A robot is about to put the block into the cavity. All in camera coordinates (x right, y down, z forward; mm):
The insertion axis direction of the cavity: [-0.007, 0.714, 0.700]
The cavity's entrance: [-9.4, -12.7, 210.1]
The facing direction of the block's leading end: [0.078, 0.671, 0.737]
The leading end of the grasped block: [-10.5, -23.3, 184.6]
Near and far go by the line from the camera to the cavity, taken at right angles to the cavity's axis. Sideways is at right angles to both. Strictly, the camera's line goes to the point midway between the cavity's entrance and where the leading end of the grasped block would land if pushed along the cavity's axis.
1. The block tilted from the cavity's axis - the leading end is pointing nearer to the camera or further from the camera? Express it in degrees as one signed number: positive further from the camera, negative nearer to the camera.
3

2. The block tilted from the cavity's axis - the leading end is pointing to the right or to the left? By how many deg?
5 degrees right

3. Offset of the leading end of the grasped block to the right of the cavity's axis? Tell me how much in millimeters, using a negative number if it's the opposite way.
-1.9

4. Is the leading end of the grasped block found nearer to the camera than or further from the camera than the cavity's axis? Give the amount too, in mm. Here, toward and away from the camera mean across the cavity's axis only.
10.7 mm nearer
